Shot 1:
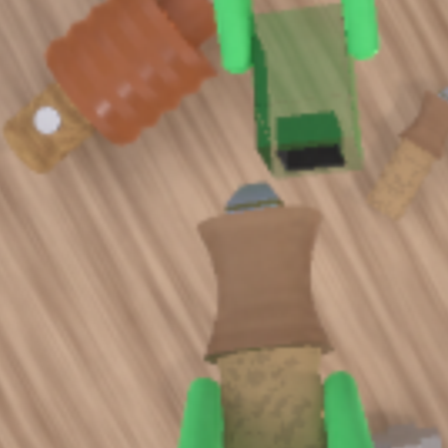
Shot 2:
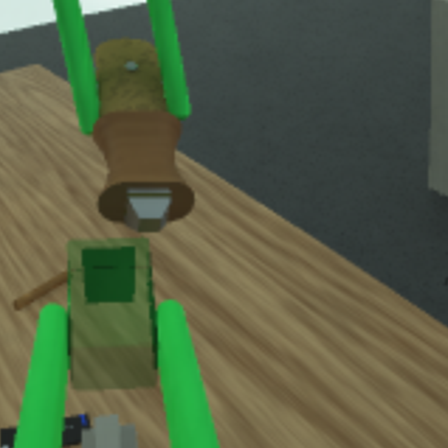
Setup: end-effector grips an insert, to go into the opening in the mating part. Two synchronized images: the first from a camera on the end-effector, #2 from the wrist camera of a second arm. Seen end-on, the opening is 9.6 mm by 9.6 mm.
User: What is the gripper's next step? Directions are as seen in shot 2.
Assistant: Twist the insert 4° clockwise, as seen from its tail end. Shift the insert 8.6 mm left and 4.2 mm farther from the camera. Then slide it straight in.
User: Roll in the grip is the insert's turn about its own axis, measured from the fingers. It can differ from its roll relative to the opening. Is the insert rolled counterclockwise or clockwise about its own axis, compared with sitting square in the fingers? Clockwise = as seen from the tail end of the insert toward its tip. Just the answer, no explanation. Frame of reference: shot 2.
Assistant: counterclockwise
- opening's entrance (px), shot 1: (311, 158)
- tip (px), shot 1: (257, 187)
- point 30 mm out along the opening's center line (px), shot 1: (323, 341)
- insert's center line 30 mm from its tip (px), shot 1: (270, 376)
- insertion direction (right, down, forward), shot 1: [-0.05, -0.97, 0.23]
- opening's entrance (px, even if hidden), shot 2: (108, 264)
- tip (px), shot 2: (149, 225)
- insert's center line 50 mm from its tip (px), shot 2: (128, 66)
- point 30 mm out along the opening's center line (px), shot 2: (103, 158)
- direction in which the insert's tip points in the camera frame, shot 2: [0.05, 0.76, -0.64]
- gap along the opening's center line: 5.6 mm
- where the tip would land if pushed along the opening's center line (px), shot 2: (151, 247)
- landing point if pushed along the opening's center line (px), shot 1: (255, 154)
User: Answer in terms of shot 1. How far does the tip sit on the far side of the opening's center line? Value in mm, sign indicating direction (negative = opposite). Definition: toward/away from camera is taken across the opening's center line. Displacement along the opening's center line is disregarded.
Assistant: -3.2
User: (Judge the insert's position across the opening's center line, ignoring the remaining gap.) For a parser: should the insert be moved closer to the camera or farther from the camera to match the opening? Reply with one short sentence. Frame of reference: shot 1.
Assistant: It should be moved farther from the camera.
